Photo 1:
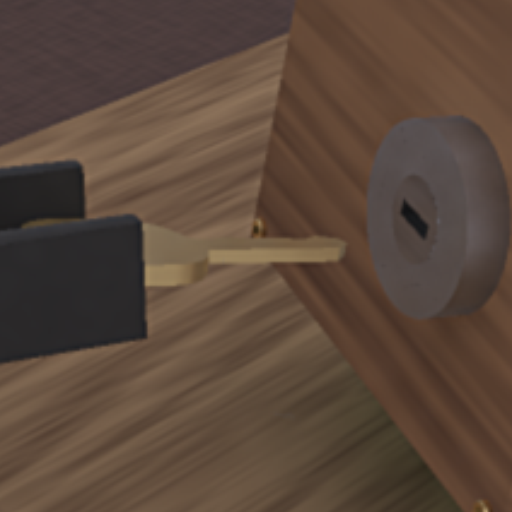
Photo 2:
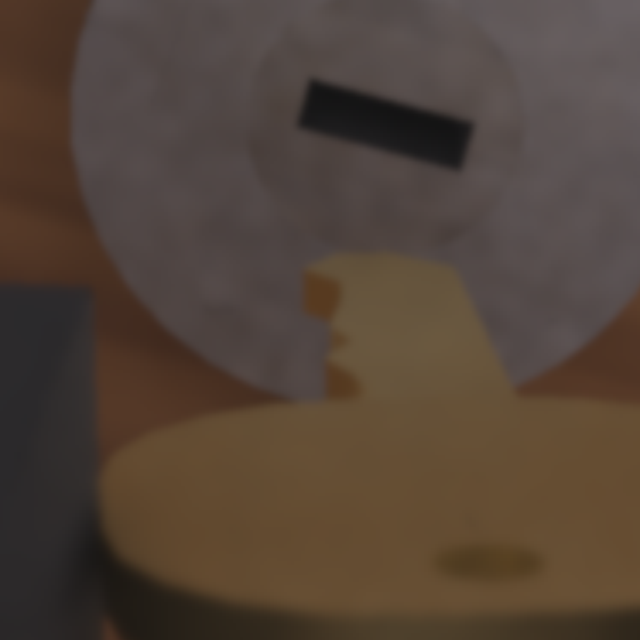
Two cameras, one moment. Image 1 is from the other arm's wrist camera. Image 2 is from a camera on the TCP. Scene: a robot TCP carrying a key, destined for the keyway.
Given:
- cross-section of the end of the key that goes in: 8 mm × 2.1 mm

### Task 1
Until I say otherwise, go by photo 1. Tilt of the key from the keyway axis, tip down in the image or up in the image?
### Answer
Down
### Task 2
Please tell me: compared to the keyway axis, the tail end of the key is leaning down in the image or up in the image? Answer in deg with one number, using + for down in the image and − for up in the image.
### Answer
-3.4
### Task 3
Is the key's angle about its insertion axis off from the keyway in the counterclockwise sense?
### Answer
Yes.
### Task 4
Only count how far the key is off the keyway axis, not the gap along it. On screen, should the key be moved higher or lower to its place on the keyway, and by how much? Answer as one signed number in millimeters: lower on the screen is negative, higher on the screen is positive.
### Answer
+3.3 mm
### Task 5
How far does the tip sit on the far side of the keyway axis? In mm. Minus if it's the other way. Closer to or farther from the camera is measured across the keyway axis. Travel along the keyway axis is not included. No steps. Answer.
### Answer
2.1
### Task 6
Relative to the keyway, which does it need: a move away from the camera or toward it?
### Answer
toward
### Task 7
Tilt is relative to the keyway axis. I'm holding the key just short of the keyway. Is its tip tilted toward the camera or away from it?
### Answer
Away from the camera.
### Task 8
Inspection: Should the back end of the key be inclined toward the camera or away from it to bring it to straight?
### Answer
The back end should be inclined 7.2° away from the camera.
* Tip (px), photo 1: (340, 247)
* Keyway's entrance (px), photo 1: (414, 219)
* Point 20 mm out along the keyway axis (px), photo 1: (298, 229)
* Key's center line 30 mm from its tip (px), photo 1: (171, 250)
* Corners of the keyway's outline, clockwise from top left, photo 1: (404, 198), (429, 225), (425, 241), (400, 213)
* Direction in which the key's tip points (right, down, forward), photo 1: [0.91, -0.07, 0.40]
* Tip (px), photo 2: (362, 274)
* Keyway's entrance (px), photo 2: (385, 124)
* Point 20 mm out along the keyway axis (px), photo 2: (383, 254)
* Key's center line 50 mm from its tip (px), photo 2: (496, 628)
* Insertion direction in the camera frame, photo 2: [-0.09, -0.36, 0.93]
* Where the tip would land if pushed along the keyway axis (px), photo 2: (365, 196)
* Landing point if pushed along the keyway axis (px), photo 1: (409, 241)
